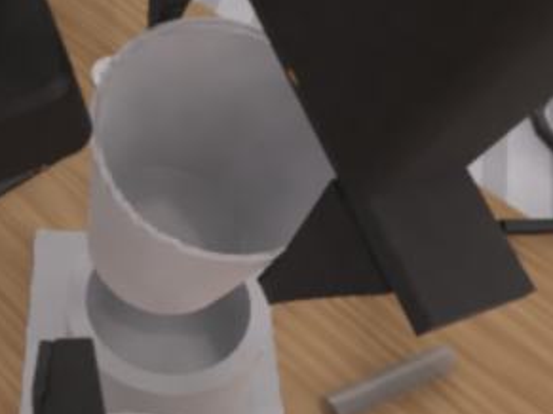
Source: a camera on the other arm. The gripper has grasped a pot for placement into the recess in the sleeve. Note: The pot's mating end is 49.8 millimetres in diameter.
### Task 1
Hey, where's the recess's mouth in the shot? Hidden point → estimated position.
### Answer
(168, 299)

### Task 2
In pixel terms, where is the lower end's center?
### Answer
(165, 237)

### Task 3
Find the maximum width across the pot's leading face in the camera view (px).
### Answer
159 px

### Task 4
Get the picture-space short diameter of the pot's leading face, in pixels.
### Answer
144 px

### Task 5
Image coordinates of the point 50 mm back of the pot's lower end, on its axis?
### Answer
(203, 170)

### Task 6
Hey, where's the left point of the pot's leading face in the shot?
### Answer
(88, 219)

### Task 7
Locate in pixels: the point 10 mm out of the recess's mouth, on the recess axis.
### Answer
(171, 282)

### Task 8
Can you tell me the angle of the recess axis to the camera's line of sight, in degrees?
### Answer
33 deg

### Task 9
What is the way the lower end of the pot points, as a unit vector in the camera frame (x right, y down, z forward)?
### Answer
[-0.15, 0.45, 0.88]

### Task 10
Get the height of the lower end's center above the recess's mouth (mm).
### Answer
18.0 mm

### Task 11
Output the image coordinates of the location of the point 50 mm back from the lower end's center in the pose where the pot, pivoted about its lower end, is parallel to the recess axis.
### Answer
(181, 127)

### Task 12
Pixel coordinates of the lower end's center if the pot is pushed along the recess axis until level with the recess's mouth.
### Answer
(160, 269)

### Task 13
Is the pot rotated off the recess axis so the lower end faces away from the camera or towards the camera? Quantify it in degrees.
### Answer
Away, 14 deg

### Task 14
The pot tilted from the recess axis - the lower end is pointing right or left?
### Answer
Left

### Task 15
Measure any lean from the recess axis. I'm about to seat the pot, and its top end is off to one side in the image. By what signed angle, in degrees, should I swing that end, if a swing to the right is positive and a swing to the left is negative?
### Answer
-9°

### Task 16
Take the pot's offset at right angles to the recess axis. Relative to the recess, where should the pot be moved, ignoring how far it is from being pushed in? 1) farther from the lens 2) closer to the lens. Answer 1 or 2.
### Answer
2
